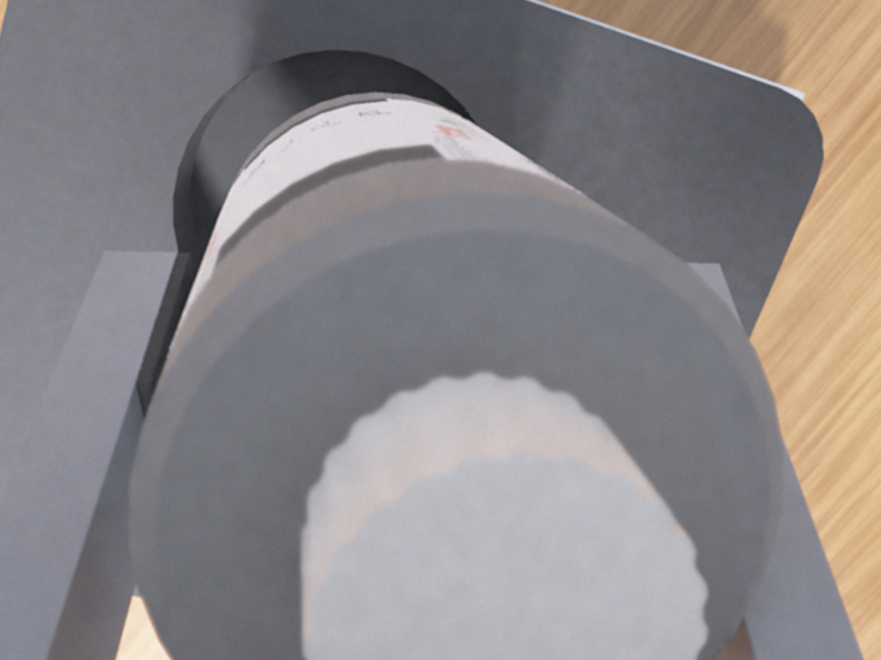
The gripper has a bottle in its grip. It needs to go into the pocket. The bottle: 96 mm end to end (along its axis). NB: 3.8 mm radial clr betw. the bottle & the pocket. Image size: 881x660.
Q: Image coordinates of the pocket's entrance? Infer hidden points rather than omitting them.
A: (339, 219)
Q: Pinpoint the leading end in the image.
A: (376, 247)
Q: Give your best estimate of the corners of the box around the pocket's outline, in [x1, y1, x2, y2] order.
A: [174, 50, 504, 373]
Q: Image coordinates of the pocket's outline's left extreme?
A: (173, 220)
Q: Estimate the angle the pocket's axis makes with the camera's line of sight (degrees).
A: 12°
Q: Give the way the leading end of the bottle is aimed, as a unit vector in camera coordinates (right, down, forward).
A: [-0.12, -0.25, 0.96]
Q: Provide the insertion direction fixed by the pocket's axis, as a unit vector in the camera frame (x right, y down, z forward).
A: [-0.03, -0.25, 0.97]
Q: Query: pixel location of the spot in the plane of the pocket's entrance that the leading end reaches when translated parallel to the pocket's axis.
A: (376, 228)
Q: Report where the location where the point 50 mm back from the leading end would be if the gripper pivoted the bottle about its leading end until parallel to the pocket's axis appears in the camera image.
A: (373, 362)
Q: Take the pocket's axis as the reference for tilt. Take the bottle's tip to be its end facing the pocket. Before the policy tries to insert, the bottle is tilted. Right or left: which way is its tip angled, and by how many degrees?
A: Left, 5 degrees
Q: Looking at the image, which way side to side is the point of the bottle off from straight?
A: Left
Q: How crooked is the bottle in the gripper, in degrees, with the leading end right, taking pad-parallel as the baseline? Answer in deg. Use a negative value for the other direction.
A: -7
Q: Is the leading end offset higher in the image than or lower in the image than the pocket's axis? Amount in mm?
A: lower, 1.7 mm
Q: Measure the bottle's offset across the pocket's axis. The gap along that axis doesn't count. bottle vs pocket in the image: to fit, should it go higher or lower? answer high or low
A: high
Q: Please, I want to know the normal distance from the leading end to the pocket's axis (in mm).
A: 6.3 mm
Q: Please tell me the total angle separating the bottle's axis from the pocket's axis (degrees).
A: 5°
